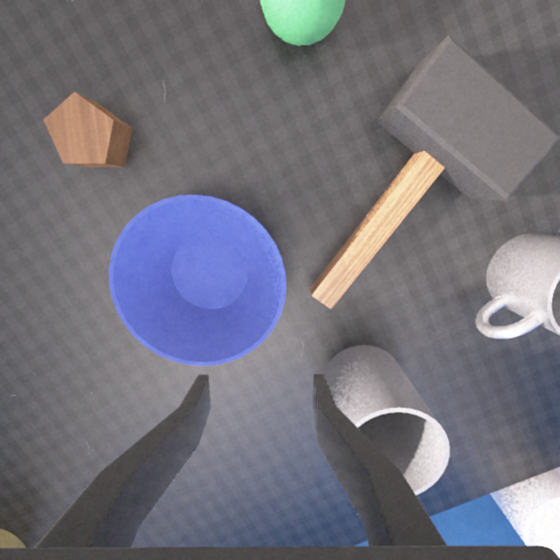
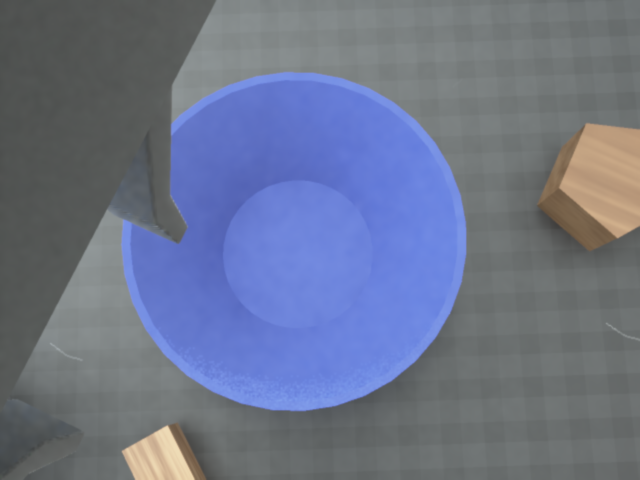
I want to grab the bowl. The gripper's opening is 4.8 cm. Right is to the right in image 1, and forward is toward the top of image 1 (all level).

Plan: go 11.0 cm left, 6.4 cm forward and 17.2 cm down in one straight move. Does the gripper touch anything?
Yes
